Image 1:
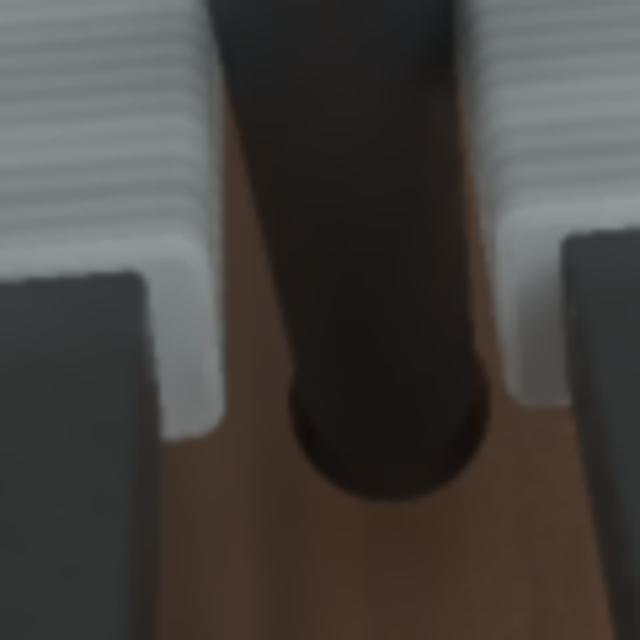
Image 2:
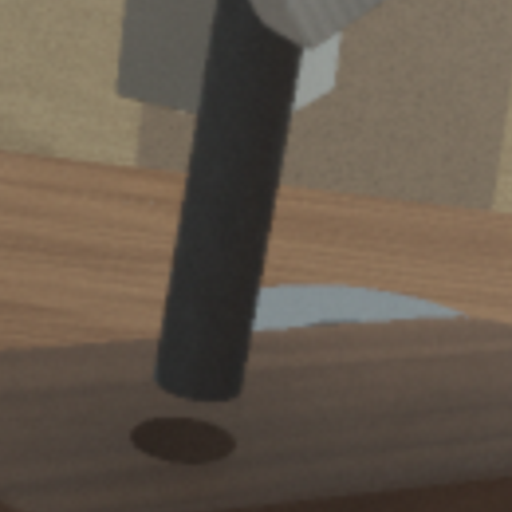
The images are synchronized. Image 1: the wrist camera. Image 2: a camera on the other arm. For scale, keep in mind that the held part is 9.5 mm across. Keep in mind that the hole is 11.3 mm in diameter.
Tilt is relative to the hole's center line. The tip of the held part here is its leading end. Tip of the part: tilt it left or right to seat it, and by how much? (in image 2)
Right by 3°
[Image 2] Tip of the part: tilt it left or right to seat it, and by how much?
Right by 3°
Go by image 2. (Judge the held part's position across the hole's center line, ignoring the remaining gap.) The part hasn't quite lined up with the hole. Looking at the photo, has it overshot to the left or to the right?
It has overshot to the right.
